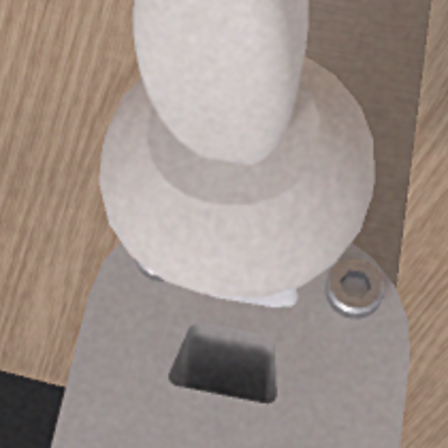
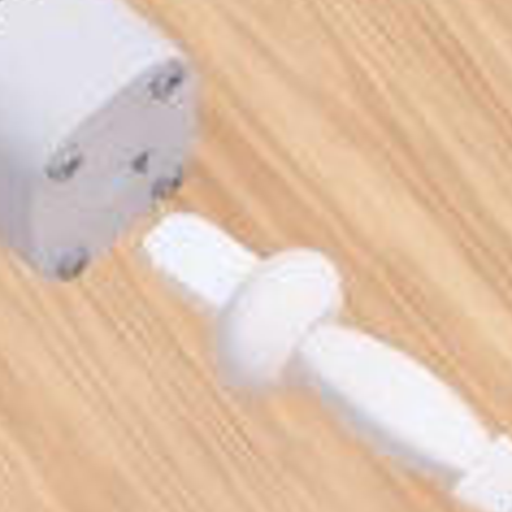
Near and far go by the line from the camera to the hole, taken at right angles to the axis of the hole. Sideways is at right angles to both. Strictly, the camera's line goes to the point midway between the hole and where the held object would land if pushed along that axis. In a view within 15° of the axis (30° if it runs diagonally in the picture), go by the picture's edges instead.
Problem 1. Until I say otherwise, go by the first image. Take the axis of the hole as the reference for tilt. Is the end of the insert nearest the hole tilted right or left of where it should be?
right
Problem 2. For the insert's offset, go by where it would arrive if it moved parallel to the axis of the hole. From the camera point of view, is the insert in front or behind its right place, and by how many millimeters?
Behind, 4 mm
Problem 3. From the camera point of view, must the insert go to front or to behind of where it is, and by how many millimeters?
To front, 4 mm
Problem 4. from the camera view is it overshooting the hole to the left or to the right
to the right
